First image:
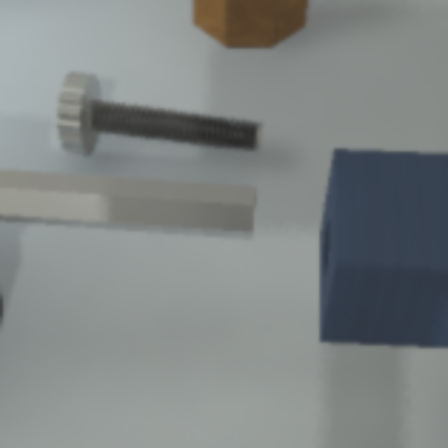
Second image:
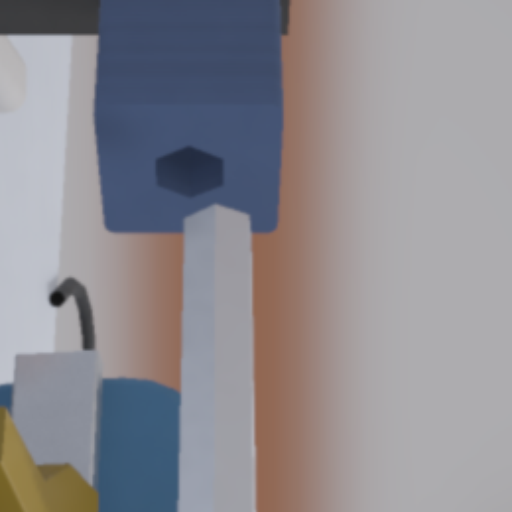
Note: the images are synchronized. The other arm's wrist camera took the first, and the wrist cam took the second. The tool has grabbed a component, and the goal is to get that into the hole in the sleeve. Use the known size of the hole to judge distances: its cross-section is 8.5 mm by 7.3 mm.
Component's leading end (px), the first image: (254, 213)
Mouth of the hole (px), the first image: (326, 248)
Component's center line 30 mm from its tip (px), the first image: (47, 199)
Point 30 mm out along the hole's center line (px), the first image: (118, 238)
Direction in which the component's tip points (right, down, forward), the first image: [1.00, 0.08, -0.05]
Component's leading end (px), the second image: (218, 229)
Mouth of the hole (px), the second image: (189, 172)
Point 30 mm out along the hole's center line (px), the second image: (186, 407)
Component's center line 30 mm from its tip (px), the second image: (217, 479)
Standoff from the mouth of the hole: 10.5 mm
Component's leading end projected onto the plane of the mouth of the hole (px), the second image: (218, 152)
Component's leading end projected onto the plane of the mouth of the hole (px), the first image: (328, 216)

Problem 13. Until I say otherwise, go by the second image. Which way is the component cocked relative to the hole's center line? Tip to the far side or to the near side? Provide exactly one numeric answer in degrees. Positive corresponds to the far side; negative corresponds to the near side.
2

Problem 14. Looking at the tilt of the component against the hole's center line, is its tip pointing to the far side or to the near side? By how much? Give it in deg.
Far side, 2°

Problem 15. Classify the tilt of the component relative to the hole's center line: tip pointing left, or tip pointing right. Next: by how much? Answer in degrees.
0°

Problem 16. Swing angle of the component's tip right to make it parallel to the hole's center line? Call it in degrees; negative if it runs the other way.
0

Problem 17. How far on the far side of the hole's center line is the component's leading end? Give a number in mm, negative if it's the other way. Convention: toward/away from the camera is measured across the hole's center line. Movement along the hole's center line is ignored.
-3.2

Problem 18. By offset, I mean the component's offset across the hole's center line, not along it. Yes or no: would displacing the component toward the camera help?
No
